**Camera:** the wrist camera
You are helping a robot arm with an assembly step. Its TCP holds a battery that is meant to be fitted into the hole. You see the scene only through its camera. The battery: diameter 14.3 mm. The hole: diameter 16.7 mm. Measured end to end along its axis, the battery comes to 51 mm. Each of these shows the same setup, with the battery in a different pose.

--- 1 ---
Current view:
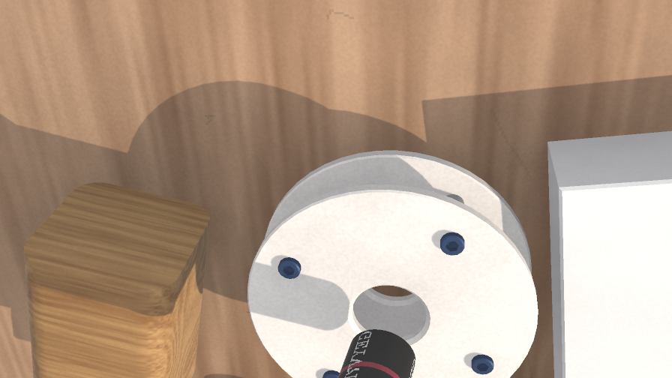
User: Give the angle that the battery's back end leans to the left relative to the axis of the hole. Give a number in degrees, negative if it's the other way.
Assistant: 7
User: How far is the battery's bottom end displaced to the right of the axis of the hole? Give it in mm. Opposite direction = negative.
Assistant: 0
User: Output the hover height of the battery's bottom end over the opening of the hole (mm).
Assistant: 10

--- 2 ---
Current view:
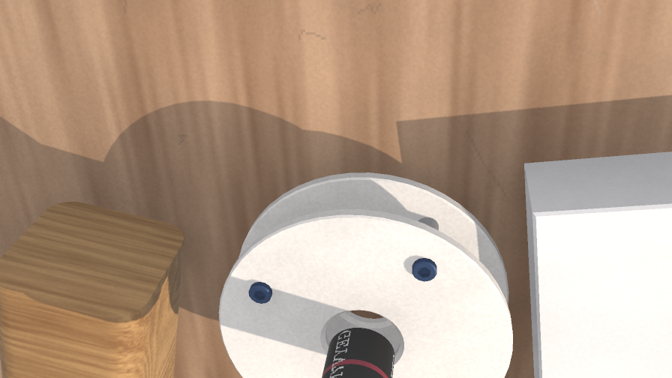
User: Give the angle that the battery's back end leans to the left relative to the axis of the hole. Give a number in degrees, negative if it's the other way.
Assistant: 0
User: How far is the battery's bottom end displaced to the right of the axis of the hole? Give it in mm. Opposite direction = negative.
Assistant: 0
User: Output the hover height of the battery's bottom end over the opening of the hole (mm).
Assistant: 3

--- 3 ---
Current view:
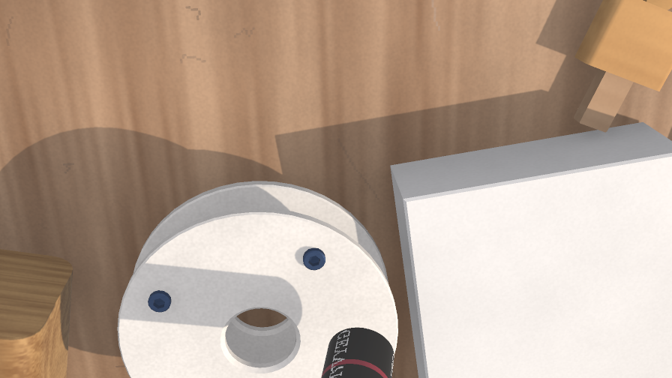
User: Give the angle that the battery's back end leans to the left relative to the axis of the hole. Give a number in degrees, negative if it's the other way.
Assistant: 13
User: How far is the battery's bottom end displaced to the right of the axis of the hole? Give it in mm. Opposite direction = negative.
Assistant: 22
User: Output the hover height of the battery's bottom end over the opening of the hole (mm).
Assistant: 12
